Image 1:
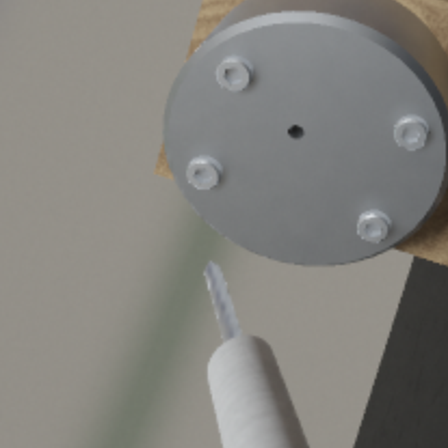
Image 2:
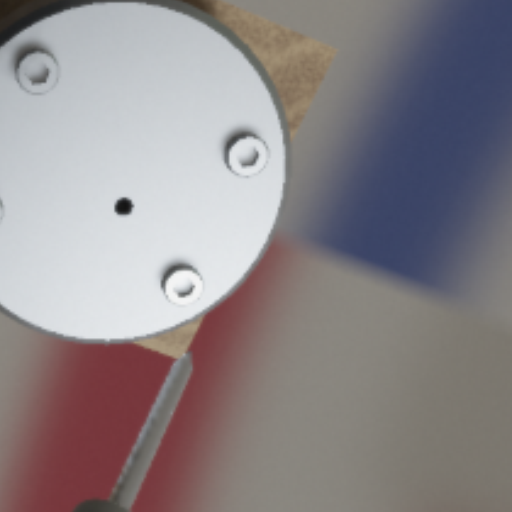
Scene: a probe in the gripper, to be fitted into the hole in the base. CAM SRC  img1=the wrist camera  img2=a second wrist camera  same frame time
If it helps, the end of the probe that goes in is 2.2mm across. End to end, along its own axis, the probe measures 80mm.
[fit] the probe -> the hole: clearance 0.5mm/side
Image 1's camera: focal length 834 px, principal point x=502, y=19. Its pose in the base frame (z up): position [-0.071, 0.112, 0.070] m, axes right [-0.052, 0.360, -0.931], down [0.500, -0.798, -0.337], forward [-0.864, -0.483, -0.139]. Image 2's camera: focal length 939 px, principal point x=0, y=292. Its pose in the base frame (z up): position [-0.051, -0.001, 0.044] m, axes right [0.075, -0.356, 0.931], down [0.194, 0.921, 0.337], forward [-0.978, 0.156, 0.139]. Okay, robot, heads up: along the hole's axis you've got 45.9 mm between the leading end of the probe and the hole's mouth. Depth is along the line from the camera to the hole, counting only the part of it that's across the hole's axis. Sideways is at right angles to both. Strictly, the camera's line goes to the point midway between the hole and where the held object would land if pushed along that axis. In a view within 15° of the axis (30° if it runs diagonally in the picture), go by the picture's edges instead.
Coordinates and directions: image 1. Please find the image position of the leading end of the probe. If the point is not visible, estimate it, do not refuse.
x=210, y=262
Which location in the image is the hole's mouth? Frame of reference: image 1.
x=296, y=132
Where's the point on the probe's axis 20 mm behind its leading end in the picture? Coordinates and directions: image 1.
x=229, y=327
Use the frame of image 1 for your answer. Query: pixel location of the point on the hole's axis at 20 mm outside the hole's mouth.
x=270, y=188
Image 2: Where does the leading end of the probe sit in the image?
x=189, y=351
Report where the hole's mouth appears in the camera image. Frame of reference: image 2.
x=123, y=206
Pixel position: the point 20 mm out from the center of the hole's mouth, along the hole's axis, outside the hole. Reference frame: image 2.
x=143, y=245
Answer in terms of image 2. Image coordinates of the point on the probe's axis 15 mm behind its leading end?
x=152, y=432
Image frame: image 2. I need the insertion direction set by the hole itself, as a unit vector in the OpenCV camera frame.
[-0.01, -0.35, 0.94]
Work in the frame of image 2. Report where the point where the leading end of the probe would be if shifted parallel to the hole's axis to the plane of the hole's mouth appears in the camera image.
x=132, y=233
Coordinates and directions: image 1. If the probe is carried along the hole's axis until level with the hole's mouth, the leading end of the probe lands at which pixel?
x=286, y=112
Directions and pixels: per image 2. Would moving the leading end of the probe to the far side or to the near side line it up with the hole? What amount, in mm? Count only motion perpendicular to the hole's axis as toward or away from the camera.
4.5 mm to the near side
